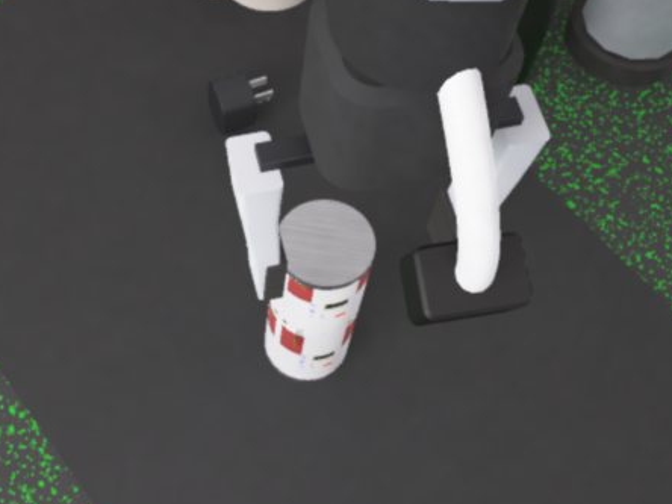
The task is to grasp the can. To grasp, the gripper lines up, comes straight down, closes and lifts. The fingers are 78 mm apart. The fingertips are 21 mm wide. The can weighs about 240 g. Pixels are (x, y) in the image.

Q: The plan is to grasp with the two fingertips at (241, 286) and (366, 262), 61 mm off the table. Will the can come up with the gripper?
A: Yes.
